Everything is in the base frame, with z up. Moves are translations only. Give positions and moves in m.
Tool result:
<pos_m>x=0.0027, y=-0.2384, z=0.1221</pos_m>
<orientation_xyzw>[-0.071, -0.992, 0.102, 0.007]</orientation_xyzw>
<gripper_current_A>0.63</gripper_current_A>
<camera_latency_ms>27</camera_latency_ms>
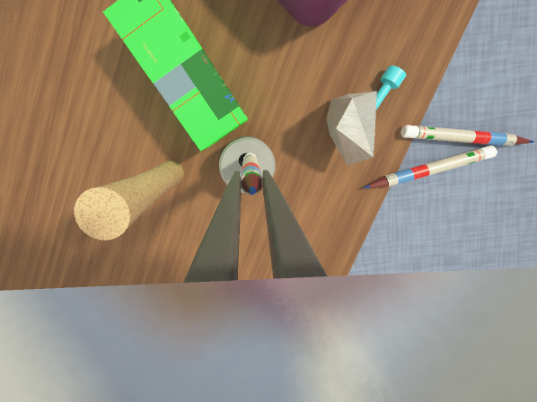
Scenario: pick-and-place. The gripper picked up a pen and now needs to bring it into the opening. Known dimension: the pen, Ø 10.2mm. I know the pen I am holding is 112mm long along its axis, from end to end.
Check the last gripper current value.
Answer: 0.63 A
